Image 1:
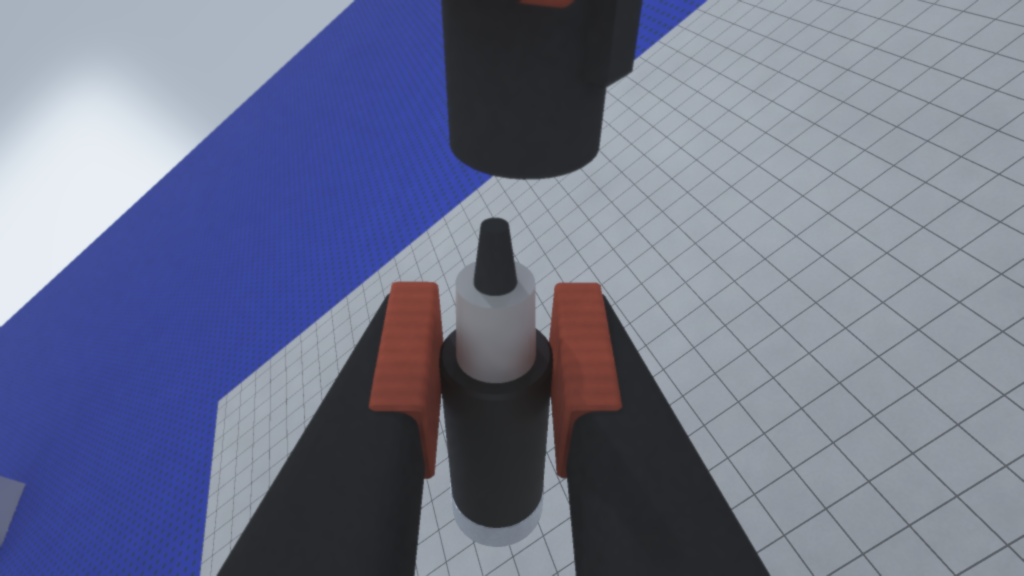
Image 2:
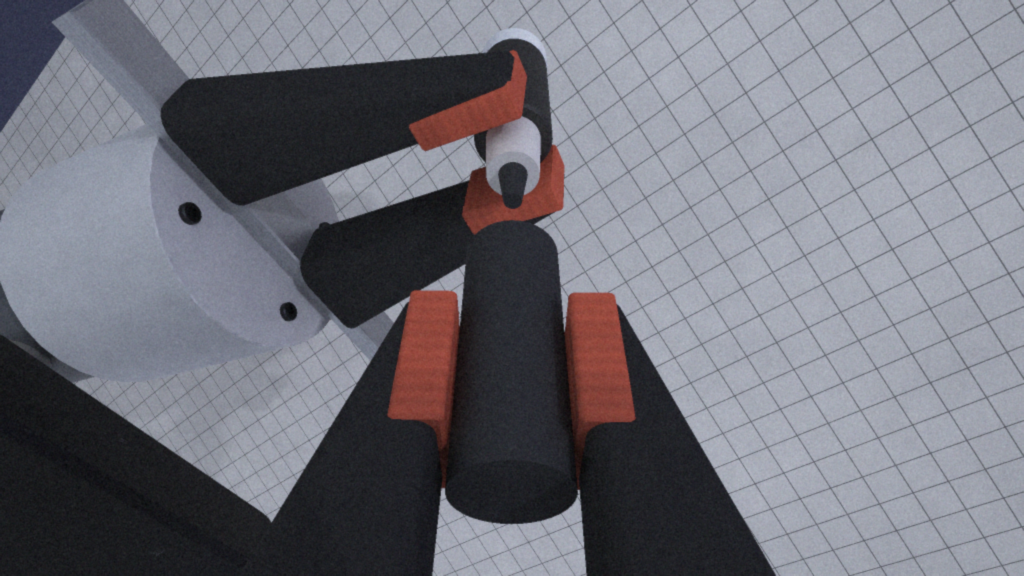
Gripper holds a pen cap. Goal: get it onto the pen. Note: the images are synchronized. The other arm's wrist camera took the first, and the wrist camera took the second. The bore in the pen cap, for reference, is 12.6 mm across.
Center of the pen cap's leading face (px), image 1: (524, 144)
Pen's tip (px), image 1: (494, 225)
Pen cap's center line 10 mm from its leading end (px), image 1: (527, 51)
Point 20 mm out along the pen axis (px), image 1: (493, 62)
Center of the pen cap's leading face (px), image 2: (512, 255)
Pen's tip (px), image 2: (512, 201)
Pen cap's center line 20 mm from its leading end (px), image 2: (511, 339)
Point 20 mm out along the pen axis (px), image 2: (512, 271)
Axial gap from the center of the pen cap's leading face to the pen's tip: 11.7 mm
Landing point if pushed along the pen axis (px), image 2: (512, 216)
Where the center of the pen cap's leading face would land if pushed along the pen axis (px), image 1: (522, 231)

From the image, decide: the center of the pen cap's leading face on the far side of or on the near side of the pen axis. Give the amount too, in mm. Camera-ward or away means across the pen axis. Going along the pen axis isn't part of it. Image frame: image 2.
3.7 mm to the far side

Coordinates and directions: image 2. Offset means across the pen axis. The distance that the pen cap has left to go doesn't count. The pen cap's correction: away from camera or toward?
Toward the camera.

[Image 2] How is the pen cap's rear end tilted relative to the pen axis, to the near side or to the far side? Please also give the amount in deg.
0.1° to the far side

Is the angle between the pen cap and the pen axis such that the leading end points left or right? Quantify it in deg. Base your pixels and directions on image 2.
0.2° left

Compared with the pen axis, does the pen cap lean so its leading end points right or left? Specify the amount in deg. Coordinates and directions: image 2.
0.2° left
